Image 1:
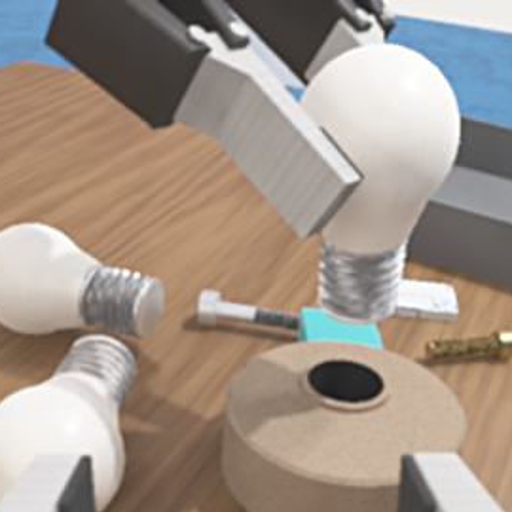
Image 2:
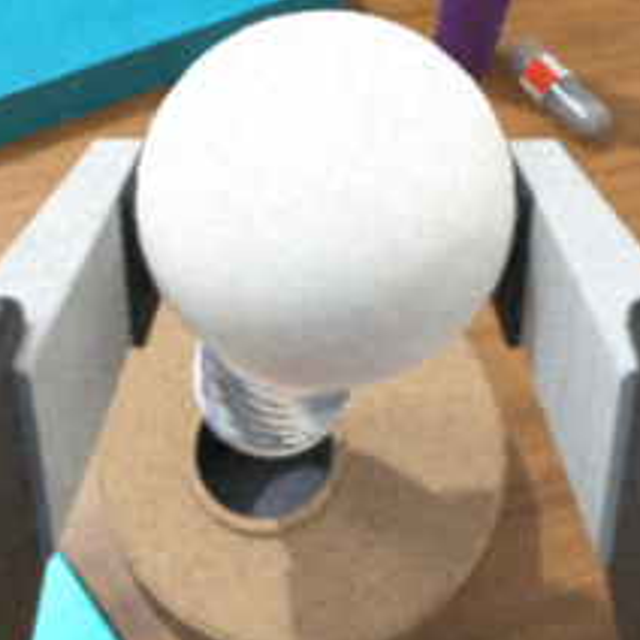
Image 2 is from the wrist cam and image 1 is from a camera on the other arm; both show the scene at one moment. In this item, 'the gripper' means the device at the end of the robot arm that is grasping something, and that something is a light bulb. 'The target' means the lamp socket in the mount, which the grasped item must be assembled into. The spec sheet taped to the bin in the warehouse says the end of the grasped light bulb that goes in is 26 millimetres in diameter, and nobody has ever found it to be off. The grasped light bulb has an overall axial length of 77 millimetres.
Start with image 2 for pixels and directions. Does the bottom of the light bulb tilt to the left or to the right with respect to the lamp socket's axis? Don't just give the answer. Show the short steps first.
Bottom at (270, 383)
50 mm back along its center line: (319, 219)
If it were straight, that would be at (274, 216)
The difference has a component of 45.6 px to the right
At about 8.01 px/mm, that's 45.6 / 8.01 = 5.7 mm
Its back end leans asin(5.7 / 50) = 7° that way, so its bottom points to the left
So: left

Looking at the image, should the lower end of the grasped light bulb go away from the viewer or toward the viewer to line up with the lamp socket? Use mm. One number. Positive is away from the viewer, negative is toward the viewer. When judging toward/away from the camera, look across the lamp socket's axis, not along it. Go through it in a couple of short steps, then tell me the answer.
Image 2: bottom at (270, 383), lamp socket at (264, 447)
Image 1: bottom at (356, 303), lamp socket at (345, 380)
Let g be the gap along the axis, d the offset away from image 2's camera, and s the offset to the right in image 2
s ≈ 0.8 mm
In image 2 it looks 10.0 mm out along the axis: 0.34 g + 0.94 d - 0.01 s = 10.0
In image 1 it looks 24.9 mm out along the axis: 0.83 g - 0.25 d - 0.49 s = 24.9
Solving: g = 30.4 mm, d = -0.3 mm
So: 0.3
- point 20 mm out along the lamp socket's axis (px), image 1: (354, 330)
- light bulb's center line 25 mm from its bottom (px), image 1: (364, 233)
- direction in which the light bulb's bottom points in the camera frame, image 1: [0.01, 0.71, 0.70]
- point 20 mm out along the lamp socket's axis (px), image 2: (265, 406)
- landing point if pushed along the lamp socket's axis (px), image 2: (268, 448)
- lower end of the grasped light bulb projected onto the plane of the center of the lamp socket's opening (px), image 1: (343, 381)
